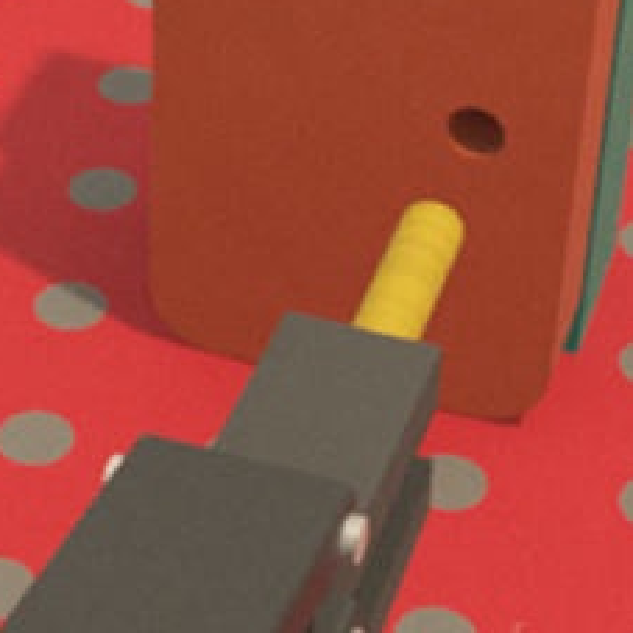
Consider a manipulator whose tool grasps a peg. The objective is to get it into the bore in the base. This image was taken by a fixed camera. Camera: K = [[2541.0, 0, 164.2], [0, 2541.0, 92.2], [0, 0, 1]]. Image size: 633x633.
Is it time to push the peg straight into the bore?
Yes. It's lined up and straight, so guide it straight in.
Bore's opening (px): [474, 133]
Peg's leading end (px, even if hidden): [433, 225]
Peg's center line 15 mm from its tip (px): [401, 297]
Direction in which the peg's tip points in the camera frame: [0.34, -0.54, 0.77]
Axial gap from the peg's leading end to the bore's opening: 20.7 mm
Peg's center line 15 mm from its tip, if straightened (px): [401, 297]
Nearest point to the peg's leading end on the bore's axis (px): [433, 225]
